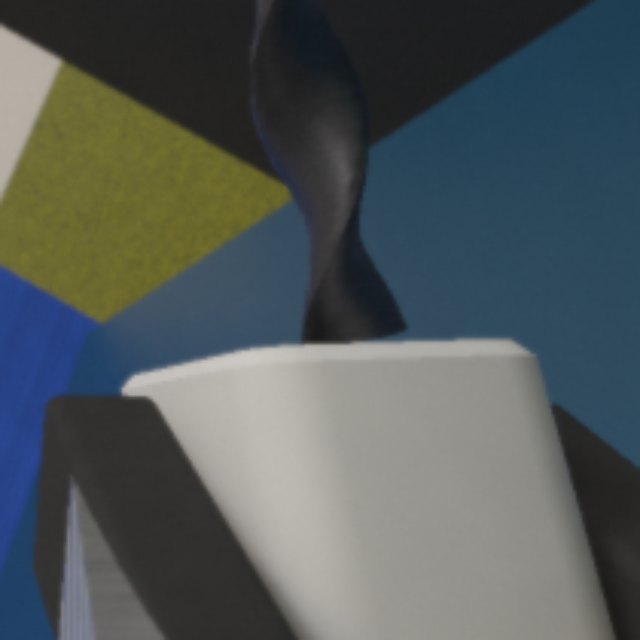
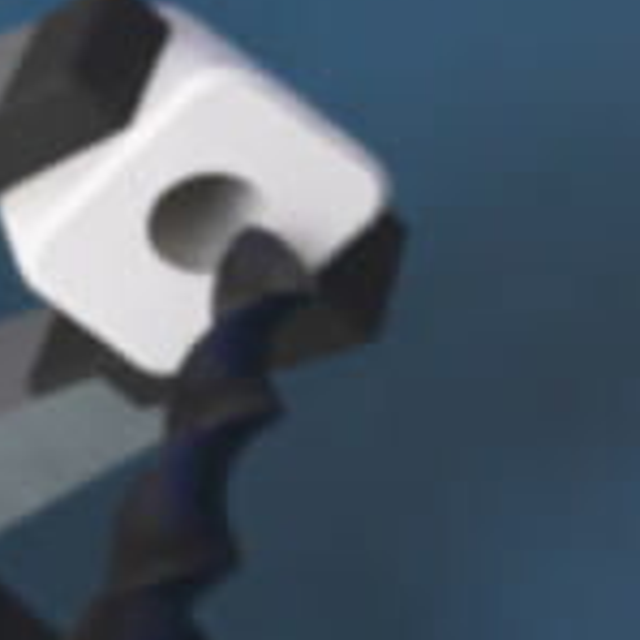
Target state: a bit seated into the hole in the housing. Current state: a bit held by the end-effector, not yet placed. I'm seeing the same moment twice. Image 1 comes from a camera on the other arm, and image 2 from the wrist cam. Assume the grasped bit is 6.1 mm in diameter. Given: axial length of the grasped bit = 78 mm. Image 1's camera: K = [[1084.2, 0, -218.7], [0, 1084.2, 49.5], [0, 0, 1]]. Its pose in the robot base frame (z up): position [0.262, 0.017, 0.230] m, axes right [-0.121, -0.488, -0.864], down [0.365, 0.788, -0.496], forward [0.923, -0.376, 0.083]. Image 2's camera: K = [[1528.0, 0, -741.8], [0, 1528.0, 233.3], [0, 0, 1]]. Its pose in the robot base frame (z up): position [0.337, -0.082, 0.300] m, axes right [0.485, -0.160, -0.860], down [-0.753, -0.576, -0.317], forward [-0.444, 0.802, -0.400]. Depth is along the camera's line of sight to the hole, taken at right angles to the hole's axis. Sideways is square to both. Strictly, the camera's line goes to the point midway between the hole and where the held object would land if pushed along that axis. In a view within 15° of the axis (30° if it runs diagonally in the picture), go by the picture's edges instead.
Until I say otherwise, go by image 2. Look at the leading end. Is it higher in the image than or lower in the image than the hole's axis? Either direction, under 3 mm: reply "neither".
neither
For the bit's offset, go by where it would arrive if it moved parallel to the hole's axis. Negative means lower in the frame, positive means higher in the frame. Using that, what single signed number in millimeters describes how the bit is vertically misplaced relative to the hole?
-1.7 mm
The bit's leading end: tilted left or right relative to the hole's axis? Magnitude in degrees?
19.1° right
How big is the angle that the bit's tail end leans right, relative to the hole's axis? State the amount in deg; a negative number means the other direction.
-19.1
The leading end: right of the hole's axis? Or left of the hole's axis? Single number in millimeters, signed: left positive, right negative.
-4.1
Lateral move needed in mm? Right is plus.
-4.1 mm
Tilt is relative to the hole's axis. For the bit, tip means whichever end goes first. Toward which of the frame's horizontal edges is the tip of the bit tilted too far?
Toward the top edge
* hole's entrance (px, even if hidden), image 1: (296, 362)
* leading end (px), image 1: (353, 335)
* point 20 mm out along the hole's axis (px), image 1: (231, 37)
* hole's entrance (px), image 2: (208, 224)
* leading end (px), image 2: (275, 259)
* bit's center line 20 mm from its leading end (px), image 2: (224, 407)
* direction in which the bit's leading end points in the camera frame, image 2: [0.60, -0.43, 0.67]
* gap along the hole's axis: 1.5 mm
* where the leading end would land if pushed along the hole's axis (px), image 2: (269, 252)
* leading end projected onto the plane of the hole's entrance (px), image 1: (359, 361)
